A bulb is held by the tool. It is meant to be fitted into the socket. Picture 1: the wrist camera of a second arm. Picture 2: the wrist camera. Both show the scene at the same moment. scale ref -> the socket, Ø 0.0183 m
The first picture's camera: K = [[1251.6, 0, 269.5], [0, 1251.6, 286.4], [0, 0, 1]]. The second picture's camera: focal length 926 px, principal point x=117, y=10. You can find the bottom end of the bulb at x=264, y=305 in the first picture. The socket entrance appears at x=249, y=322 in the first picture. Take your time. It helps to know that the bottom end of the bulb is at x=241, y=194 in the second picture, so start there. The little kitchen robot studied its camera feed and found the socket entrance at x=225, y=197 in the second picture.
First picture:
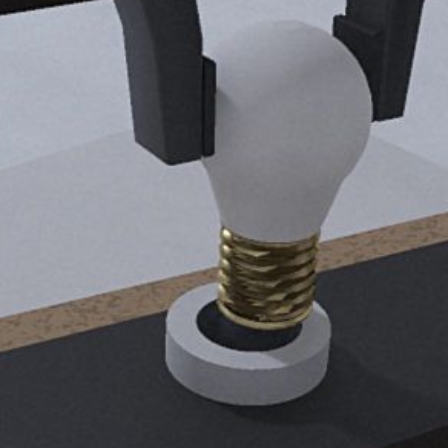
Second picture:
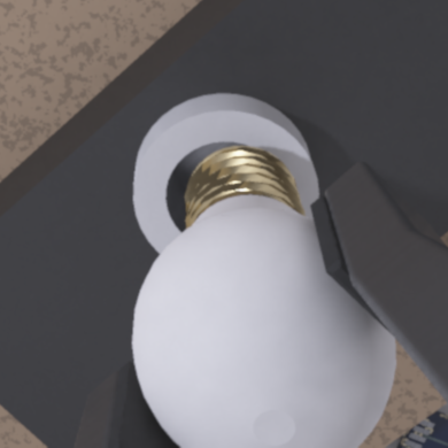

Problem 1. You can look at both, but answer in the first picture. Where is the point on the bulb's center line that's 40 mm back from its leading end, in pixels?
x=281, y=86

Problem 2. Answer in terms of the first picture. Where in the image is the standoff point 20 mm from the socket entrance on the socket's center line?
x=256, y=219

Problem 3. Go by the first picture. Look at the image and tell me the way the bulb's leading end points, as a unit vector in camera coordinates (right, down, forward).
[-0.07, 0.86, 0.51]

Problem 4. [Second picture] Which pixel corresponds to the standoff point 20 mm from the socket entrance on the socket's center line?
x=232, y=266

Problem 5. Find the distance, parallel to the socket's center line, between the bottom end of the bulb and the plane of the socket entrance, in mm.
2.8 mm

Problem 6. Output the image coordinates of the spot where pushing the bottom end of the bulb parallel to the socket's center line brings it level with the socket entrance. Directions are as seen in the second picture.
x=239, y=186

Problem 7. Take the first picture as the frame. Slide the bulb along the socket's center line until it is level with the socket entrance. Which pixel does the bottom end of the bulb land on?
x=263, y=319

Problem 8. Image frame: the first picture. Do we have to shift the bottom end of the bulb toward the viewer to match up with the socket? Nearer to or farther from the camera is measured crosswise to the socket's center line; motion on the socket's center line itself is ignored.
Yes

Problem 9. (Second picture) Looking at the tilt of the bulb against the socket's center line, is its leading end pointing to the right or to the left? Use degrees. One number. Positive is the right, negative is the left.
0
